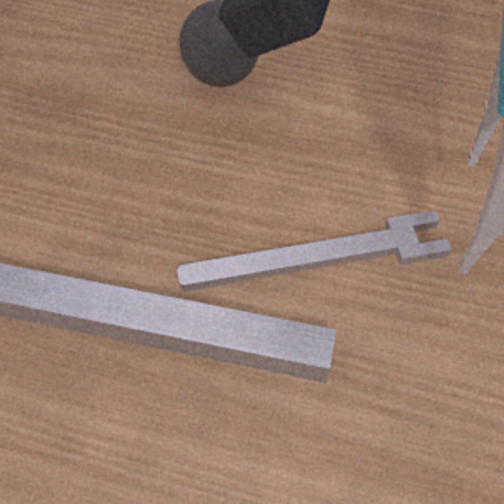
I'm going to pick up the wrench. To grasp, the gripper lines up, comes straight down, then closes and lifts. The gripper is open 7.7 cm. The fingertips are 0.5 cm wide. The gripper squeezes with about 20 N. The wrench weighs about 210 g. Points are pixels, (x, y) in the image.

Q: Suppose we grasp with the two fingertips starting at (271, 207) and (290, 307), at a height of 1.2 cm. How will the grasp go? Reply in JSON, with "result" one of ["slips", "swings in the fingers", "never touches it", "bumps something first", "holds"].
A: {"result": "never touches it"}
